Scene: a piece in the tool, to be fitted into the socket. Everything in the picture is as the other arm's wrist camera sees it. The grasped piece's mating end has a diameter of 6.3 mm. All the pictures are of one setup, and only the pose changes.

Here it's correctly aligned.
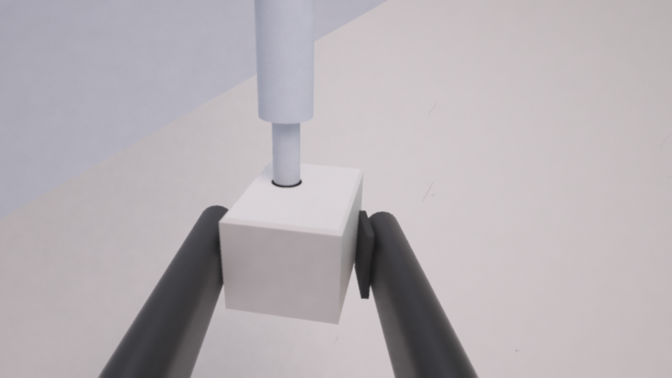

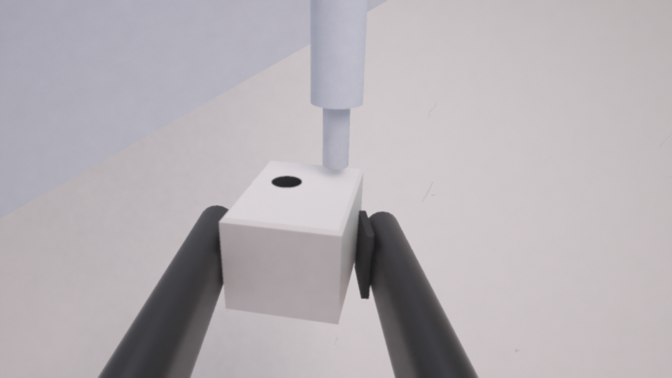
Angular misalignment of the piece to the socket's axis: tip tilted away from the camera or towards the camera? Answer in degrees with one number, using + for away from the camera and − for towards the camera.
0
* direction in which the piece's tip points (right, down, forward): [-0.02, 0.91, 0.42]
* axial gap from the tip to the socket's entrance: 2.2 mm

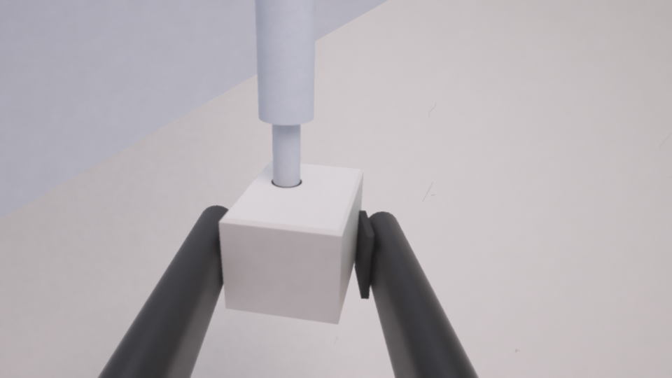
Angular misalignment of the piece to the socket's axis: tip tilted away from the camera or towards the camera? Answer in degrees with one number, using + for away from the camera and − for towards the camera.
0
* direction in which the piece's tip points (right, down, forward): [-0.03, 0.91, 0.42]
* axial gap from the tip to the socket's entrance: 0.2 mm

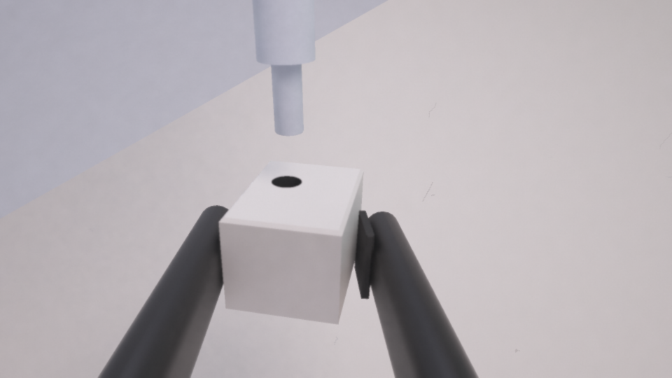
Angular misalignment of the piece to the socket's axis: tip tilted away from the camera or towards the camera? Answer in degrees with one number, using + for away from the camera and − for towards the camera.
0
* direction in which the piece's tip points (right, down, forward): [0.01, 0.90, 0.43]
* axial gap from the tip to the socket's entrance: 12.8 mm

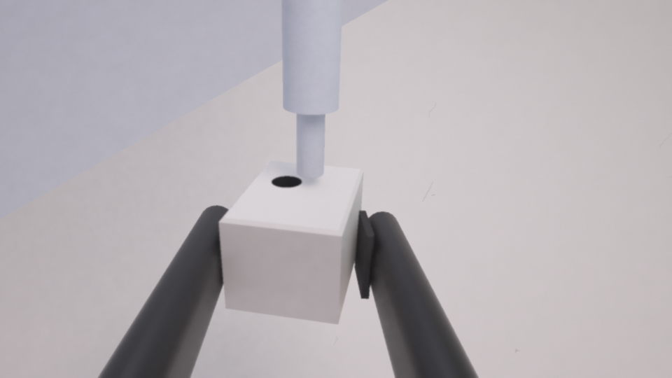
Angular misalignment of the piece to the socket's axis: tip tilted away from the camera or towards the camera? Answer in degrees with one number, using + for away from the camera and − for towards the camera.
0
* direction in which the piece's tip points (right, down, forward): [-0.03, 0.91, 0.42]
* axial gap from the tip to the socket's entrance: 2.7 mm

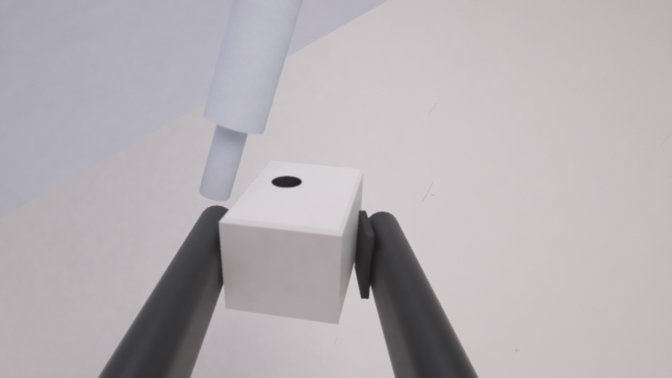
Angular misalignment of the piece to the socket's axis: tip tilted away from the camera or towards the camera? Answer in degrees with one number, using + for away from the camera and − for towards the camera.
-5
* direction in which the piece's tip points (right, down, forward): [-0.32, 0.91, 0.27]
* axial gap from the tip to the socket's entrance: 2.8 mm

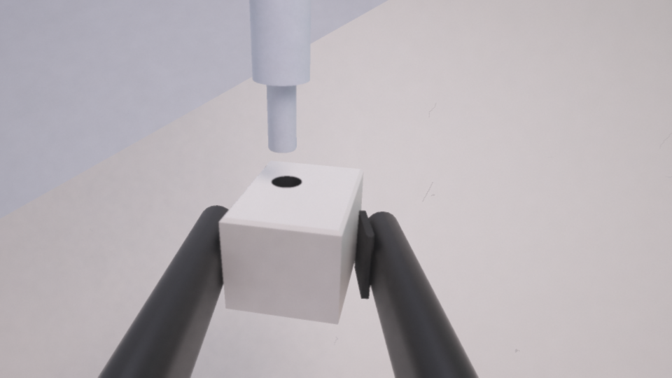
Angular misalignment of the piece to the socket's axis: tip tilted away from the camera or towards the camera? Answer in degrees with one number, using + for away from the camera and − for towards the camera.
+1
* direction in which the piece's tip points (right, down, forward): [-0.03, 0.90, 0.44]
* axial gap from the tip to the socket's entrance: 8.6 mm
